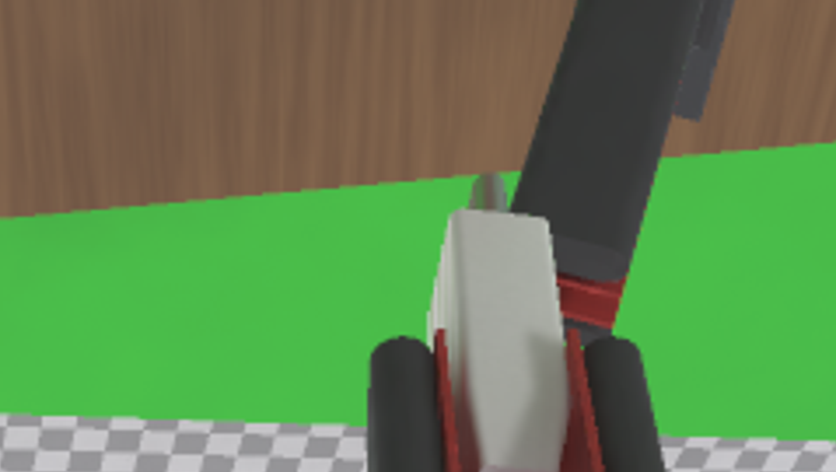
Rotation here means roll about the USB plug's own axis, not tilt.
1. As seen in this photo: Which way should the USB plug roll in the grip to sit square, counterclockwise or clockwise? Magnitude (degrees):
7 degrees counterclockwise

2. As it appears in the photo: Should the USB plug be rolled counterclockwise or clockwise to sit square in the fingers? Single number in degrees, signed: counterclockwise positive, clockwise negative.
+7

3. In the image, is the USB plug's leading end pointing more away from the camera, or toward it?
away

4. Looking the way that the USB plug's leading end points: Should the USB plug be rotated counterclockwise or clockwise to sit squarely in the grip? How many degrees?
7 degrees counterclockwise
